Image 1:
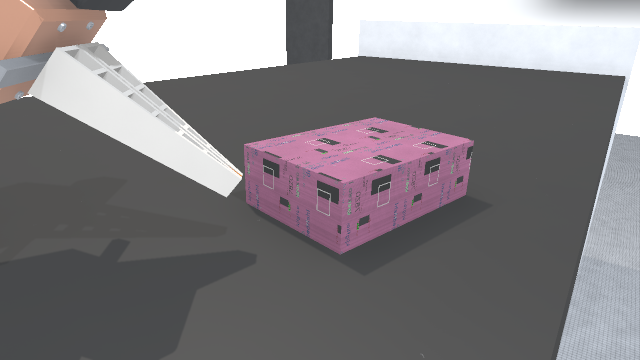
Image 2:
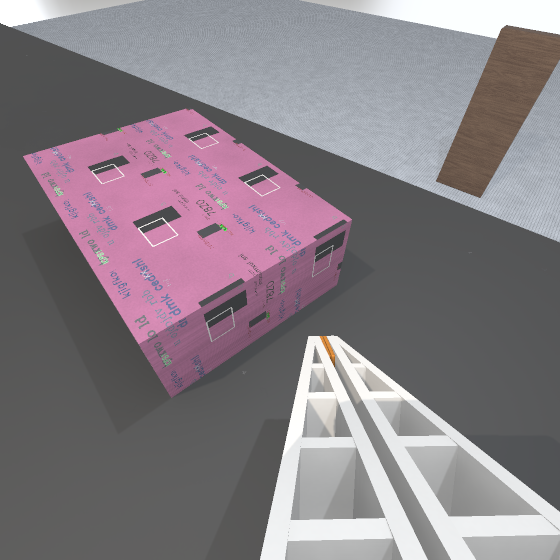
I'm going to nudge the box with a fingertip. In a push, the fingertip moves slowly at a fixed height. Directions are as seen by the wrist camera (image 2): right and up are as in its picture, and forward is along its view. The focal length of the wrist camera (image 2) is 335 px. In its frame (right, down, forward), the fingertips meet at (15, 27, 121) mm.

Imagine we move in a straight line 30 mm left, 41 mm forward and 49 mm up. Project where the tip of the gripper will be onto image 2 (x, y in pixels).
(249, 235)

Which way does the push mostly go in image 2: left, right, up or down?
up

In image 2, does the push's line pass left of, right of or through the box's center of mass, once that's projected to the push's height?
Right of it

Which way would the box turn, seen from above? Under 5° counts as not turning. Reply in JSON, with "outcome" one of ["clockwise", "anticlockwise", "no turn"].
{"outcome": "anticlockwise"}

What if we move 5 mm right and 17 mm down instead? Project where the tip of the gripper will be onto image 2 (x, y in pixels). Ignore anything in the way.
(337, 404)

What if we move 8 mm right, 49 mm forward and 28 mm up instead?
(326, 279)
